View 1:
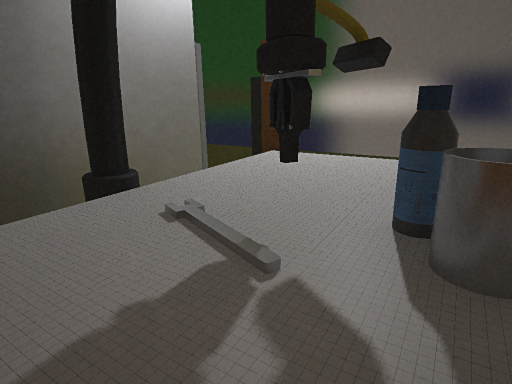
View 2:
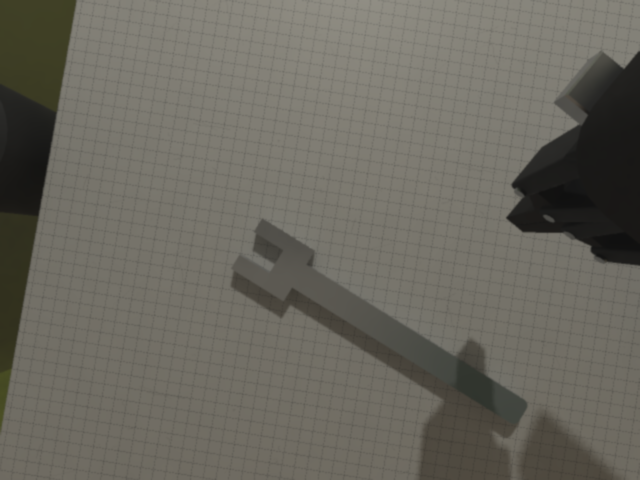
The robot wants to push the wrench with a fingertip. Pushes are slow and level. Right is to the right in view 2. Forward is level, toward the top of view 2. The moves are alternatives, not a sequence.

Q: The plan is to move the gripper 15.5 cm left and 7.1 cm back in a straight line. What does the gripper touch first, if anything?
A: Nothing

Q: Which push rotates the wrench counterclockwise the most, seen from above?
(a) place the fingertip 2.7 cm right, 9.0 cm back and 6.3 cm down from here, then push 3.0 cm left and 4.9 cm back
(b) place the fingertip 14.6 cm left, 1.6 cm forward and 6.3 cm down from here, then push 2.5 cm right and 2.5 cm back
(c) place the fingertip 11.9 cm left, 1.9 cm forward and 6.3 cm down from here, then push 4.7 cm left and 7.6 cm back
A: (c)

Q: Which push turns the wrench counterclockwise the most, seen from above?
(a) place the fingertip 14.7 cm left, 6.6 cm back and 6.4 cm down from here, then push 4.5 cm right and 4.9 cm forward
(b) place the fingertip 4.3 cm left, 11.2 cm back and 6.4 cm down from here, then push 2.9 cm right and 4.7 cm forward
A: (b)
